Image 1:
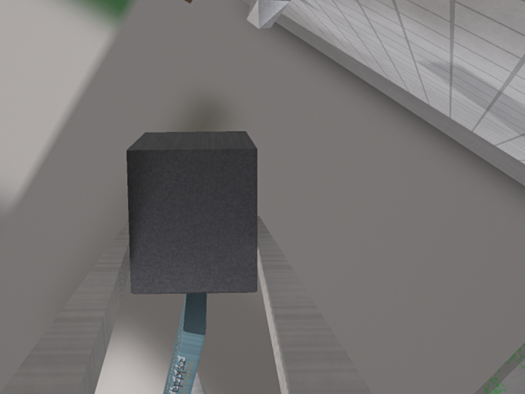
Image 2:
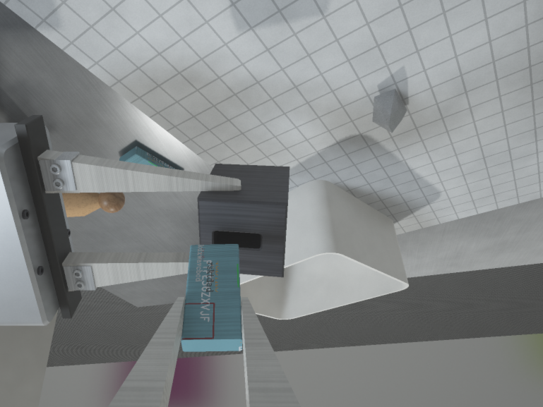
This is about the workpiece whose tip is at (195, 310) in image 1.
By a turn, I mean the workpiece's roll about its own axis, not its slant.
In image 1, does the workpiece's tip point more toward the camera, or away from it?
Toward
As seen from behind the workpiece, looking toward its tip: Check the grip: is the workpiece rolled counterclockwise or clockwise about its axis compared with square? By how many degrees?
2° counterclockwise
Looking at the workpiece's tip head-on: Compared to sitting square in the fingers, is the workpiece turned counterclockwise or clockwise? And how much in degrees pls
2° clockwise
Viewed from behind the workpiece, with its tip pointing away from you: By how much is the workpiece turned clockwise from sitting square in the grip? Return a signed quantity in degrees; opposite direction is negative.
-2
